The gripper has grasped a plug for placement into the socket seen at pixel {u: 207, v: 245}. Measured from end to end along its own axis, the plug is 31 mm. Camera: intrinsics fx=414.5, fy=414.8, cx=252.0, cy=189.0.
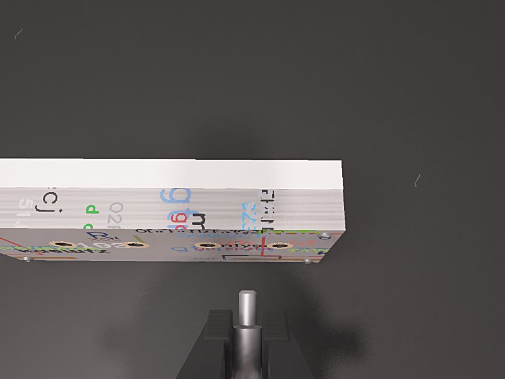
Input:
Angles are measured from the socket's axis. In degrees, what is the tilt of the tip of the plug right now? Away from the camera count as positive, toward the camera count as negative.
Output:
-10°
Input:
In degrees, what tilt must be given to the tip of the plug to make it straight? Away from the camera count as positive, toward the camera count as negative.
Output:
+10°
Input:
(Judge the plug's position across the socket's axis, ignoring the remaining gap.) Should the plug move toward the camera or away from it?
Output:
away
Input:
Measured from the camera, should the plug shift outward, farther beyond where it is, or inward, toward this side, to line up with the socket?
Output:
Outward
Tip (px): (248,290)
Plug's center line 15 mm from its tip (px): (247,340)
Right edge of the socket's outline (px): (215,245)
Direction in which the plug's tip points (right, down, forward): [0.02, -0.98, 0.17]
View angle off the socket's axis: 78°
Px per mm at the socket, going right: 2.8
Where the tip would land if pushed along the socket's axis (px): (248,235)
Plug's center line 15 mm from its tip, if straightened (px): (247,341)
